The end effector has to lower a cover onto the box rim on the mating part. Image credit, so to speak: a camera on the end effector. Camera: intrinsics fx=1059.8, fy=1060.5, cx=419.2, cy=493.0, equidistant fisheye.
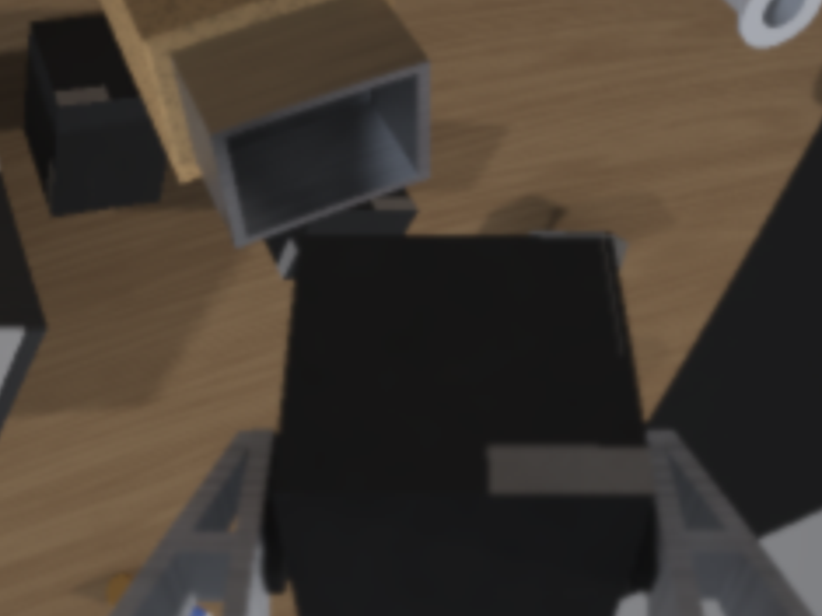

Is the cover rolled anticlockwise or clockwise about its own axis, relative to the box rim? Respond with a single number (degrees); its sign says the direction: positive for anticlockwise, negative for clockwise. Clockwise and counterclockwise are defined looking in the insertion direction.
-2
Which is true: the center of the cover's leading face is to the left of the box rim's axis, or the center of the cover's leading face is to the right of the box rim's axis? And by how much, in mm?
right, 3 mm
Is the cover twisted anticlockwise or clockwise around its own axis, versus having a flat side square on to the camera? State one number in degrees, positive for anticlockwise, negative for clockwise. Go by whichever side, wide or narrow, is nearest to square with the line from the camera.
-3
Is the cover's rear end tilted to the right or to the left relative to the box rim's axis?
left
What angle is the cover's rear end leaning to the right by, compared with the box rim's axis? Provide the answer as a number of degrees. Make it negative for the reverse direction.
-21
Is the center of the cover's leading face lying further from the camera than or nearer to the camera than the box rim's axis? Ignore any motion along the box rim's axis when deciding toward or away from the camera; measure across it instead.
further
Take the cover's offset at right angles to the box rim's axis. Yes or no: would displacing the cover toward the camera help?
Yes
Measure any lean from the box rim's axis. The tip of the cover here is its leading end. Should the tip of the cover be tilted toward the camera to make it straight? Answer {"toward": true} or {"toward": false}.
{"toward": true}
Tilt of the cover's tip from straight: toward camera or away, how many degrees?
Away, 17°
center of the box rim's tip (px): [328, 157]
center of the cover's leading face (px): [453, 320]
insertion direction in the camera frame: [-0.42, -0.82, 0.38]
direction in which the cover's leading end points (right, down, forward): [0.00, -0.83, 0.56]
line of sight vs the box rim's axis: 49°
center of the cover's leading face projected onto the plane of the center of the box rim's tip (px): [362, 167]
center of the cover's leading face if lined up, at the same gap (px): [418, 314]
